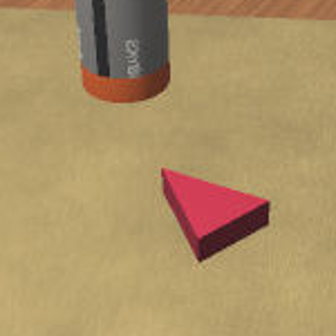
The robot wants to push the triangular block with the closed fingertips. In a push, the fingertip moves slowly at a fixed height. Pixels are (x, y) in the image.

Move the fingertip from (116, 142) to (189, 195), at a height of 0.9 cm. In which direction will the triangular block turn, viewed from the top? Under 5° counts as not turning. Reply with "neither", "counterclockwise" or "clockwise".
neither
